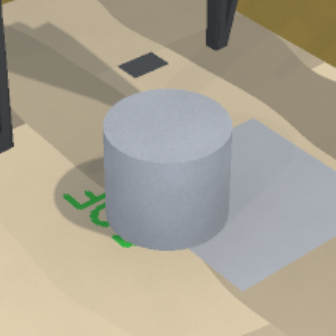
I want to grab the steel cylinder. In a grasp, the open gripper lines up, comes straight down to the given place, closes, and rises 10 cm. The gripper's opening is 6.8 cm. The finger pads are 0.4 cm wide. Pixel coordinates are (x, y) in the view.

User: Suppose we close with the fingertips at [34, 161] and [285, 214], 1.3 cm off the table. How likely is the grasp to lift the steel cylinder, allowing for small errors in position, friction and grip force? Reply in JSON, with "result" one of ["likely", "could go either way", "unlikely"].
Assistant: {"result": "could go either way"}
